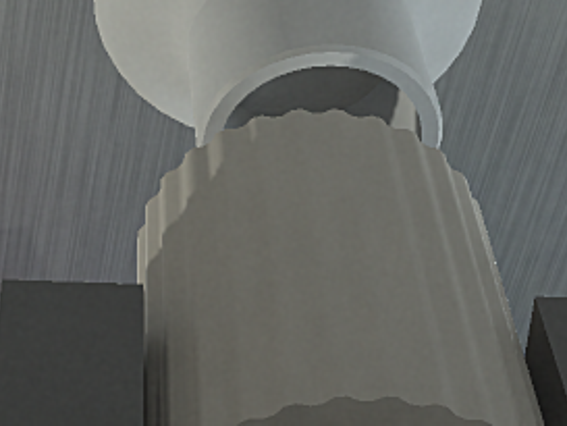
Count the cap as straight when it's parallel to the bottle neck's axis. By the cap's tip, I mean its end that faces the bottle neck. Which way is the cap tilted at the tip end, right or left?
Right
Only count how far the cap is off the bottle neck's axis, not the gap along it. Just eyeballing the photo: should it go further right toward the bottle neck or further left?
It should go further right.
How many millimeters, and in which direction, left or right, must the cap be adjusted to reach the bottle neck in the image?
2.7 mm, right
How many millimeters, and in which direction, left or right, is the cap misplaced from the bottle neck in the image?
2.7 mm, left
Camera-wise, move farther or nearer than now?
Nearer
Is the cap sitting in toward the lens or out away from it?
out
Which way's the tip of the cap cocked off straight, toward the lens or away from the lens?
Away
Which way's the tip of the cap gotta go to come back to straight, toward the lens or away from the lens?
Toward
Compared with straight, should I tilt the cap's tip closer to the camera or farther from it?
Closer to the camera.
